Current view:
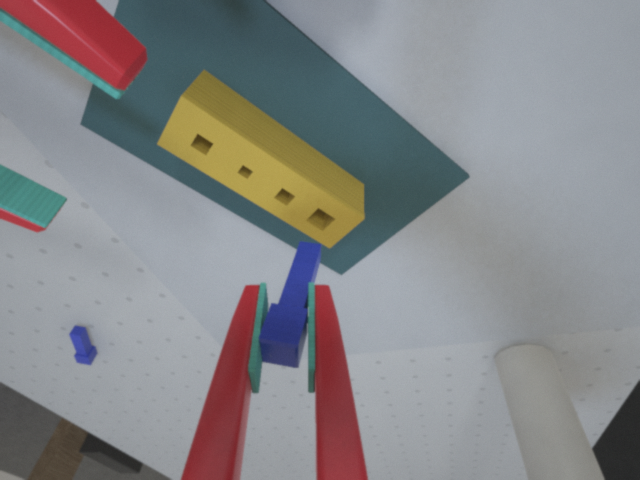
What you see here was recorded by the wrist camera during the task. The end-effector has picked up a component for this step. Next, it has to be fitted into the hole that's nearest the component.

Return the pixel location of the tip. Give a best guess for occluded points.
(310, 250)

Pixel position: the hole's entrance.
(320, 219)

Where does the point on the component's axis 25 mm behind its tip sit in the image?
(299, 287)

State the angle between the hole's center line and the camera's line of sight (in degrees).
41

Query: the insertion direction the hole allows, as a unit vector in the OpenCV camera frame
[0.08, -0.69, 0.72]

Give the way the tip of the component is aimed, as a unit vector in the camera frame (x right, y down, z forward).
[0.18, -0.62, 0.76]

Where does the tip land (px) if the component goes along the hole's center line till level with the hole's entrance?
(315, 213)

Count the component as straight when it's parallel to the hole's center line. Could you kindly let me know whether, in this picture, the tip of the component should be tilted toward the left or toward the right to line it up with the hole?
The tip should be tilted toward the left.

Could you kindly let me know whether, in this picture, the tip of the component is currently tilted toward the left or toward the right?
The tip is tilted toward the right.

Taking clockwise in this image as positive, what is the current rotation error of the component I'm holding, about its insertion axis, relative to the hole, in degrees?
-36°

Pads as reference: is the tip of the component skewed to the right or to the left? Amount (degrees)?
11 degrees right

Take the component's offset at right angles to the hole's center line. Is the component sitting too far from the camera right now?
No

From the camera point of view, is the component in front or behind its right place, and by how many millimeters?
In front, 4 mm

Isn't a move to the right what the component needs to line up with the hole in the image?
Yes

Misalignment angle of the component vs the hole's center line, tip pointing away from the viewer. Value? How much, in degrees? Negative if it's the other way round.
3

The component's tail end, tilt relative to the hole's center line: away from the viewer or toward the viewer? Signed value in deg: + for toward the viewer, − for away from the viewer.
3
